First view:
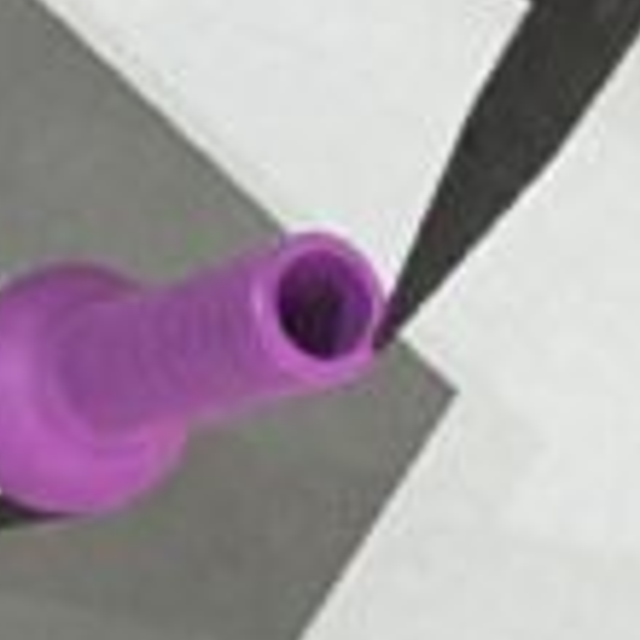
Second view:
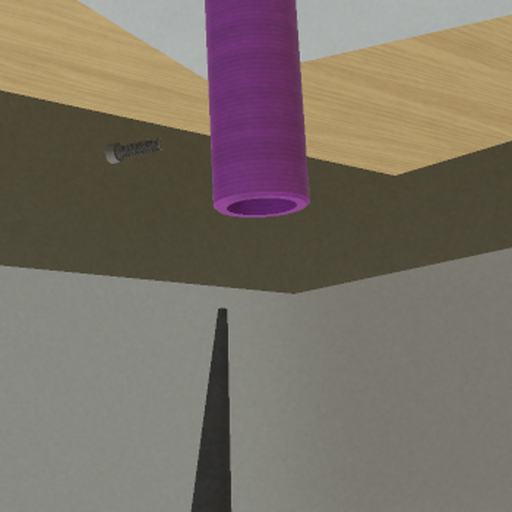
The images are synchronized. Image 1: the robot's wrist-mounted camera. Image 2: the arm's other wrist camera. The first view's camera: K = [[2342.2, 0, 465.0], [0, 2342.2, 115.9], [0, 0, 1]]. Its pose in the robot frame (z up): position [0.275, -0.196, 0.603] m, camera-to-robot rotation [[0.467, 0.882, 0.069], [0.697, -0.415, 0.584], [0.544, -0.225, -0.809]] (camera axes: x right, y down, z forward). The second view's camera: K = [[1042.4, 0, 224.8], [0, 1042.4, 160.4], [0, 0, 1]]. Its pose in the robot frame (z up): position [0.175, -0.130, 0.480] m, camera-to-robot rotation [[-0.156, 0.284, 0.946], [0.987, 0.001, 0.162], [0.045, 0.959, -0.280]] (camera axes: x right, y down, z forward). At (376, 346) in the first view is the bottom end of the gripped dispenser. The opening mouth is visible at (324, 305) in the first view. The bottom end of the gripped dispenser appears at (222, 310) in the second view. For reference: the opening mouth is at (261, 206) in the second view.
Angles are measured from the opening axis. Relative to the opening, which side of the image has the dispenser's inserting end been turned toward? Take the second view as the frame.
Right
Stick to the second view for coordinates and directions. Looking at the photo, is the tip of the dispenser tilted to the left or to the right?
To the right.
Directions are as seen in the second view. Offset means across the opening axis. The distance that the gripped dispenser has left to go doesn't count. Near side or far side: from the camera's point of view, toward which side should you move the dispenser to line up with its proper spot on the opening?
Near side
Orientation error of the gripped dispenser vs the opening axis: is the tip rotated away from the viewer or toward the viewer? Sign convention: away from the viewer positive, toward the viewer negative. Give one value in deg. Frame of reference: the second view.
20
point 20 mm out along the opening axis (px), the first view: (467, 258)
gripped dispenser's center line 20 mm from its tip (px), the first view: (447, 235)
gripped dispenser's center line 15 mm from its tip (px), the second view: (215, 430)
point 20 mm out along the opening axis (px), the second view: (271, 376)
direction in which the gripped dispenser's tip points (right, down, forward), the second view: [0.05, -0.80, 0.59]
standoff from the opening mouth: 11.9 mm
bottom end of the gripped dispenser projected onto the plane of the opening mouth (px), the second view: (218, 213)
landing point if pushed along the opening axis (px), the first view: (295, 369)
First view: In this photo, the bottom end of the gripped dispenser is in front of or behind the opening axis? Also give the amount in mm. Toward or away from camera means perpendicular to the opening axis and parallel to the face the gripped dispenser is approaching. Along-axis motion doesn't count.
4.0 mm in front
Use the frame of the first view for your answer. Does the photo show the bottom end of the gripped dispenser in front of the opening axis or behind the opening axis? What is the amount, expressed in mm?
4.0 mm in front
